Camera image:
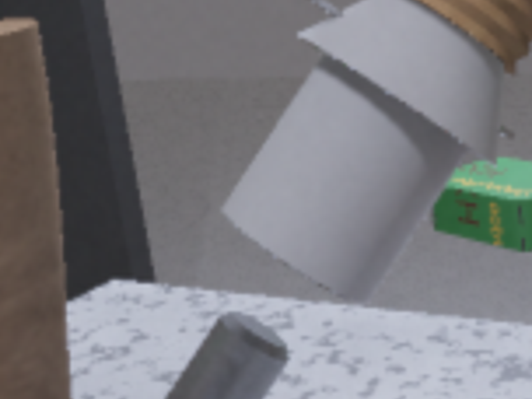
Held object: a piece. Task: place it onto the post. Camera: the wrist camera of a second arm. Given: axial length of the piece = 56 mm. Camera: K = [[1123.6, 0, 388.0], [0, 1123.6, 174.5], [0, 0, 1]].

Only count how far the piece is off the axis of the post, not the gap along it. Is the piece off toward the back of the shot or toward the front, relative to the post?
Toward the front
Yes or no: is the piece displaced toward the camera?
Yes
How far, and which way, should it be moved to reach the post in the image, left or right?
1.4 mm right
